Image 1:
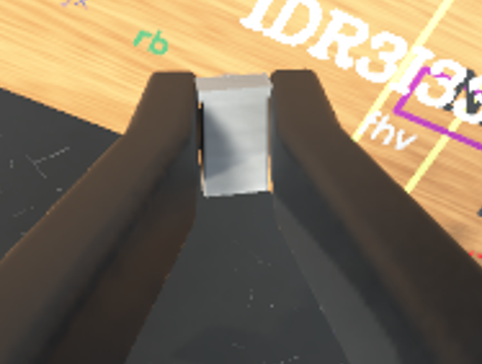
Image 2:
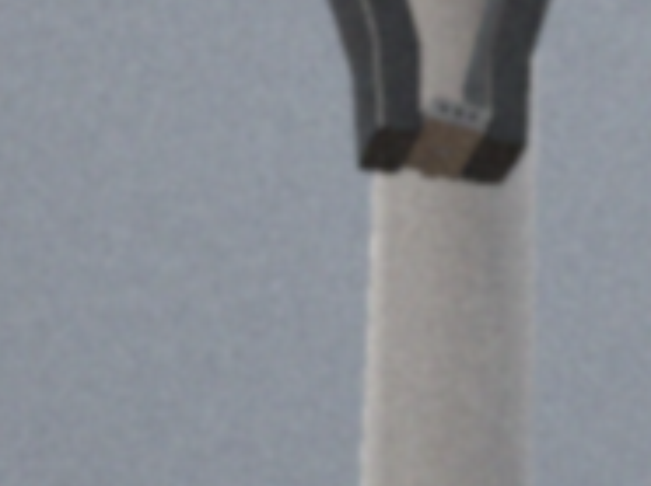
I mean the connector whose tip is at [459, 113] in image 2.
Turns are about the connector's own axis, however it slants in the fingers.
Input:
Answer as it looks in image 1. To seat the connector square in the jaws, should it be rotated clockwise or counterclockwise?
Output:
Clockwise
